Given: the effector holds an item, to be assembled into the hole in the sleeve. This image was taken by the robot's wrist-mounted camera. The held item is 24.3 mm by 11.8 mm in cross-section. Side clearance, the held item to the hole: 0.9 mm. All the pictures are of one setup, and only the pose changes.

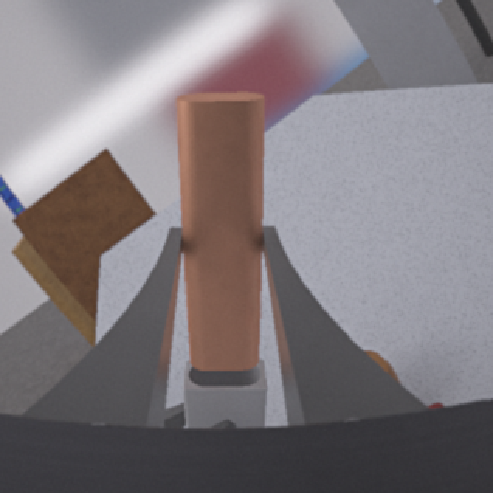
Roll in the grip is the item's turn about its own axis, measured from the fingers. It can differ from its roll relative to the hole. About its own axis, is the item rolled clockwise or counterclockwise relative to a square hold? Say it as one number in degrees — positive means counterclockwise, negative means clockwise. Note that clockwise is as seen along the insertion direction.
0
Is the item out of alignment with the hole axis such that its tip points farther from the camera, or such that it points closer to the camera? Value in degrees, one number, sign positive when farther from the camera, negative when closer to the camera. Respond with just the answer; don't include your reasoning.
0
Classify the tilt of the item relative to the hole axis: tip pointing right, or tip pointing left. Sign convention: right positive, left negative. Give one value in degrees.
0
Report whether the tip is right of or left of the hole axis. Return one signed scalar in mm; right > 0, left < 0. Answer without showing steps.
0.0
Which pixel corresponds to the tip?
(224, 359)

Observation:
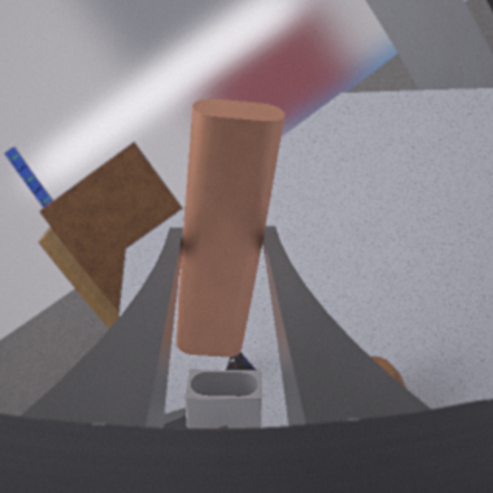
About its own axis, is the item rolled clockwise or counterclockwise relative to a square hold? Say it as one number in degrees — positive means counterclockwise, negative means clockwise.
-1
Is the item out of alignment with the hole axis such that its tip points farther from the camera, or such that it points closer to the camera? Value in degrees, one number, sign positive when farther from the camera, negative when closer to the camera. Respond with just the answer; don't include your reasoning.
10
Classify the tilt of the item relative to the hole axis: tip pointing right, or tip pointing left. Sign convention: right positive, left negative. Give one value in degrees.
-6
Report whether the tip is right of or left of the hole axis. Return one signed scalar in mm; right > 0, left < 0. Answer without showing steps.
-5.1
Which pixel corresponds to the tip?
(209, 343)

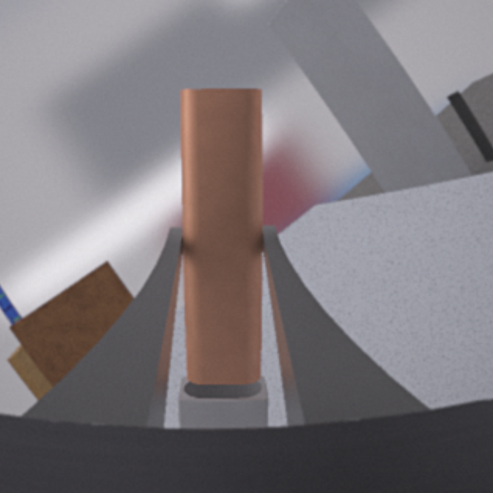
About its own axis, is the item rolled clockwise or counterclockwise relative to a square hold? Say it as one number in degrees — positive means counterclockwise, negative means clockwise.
0
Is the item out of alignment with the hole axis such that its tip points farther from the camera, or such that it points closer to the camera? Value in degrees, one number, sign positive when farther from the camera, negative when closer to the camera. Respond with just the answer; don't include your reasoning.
0
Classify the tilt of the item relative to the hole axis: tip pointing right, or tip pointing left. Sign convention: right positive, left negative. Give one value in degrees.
0
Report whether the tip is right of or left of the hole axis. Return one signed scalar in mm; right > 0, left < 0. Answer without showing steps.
0.4
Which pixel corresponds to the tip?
(223, 375)

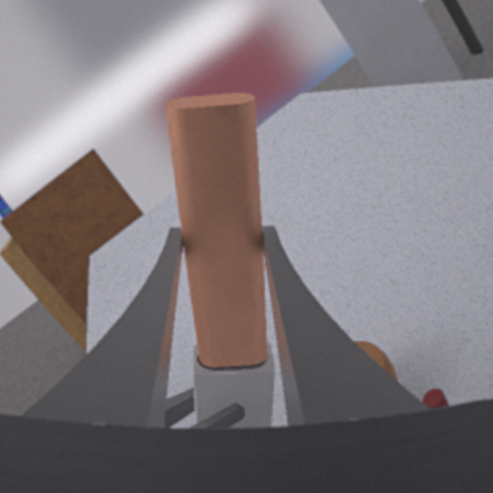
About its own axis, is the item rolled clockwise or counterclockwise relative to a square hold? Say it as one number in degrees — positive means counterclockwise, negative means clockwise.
0
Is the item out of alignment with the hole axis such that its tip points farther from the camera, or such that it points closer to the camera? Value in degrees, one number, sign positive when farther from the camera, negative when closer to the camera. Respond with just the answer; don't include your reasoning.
3
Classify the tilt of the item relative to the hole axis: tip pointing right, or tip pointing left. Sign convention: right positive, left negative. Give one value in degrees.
4
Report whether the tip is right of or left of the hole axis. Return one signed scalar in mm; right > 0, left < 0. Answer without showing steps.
0.1
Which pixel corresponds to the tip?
(233, 354)

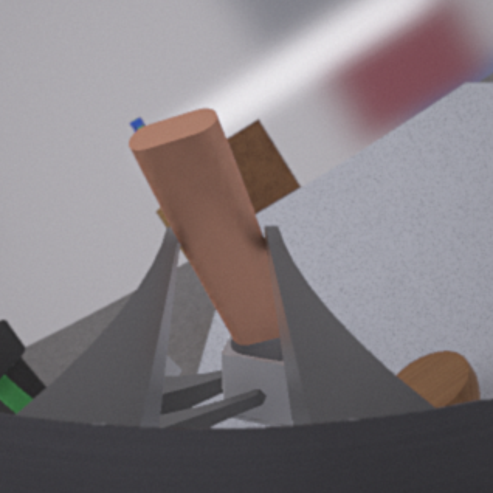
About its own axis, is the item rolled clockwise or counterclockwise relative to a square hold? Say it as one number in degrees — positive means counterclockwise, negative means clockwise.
3
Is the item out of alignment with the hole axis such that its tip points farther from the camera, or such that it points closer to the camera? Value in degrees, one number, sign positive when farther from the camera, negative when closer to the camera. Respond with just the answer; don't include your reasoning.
16
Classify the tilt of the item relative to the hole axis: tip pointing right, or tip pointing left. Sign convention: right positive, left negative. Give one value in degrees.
15
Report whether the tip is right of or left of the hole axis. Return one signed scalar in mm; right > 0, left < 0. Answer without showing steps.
-0.3
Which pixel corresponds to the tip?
(263, 327)

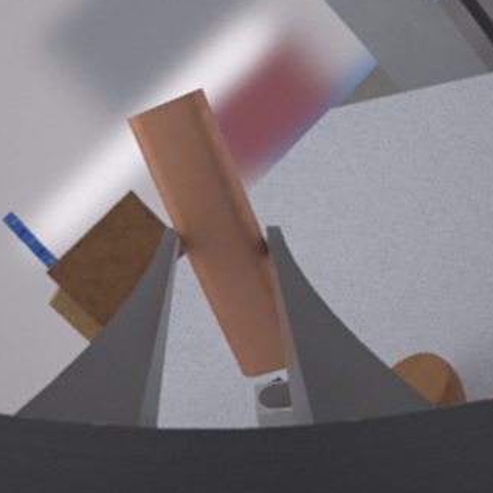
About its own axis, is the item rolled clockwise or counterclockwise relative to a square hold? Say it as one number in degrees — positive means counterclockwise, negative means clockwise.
-7
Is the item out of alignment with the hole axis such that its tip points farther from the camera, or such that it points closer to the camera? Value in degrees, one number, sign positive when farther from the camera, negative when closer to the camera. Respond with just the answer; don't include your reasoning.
-5
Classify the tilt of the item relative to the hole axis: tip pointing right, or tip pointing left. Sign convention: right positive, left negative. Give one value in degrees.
14
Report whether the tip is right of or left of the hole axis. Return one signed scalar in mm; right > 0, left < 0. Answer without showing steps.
-5.2
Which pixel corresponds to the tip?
(276, 361)

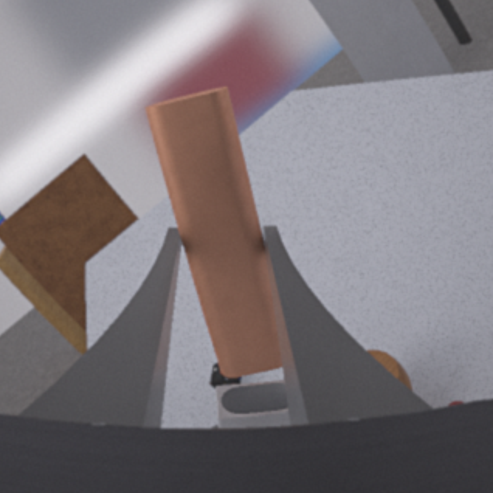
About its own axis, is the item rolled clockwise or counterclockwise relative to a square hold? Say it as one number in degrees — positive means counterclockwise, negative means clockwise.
-1
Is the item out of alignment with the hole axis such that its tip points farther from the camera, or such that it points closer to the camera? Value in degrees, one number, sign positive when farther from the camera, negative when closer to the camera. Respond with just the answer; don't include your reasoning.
-5
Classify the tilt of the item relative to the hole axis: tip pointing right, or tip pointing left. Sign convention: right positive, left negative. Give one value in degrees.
11
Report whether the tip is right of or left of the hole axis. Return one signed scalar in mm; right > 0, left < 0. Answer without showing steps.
-1.2
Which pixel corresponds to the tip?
(255, 363)

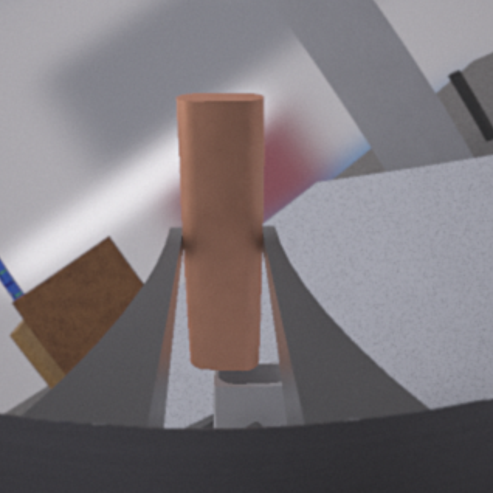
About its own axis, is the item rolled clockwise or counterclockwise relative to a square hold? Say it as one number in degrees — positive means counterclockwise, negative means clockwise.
-4
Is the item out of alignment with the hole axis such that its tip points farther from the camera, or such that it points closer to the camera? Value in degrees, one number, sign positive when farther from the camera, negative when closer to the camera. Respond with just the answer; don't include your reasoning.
11
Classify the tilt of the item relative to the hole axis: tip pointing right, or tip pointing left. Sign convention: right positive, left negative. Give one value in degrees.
0
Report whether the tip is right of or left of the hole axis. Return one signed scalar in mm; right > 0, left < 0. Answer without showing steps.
-10.4
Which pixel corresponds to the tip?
(224, 359)
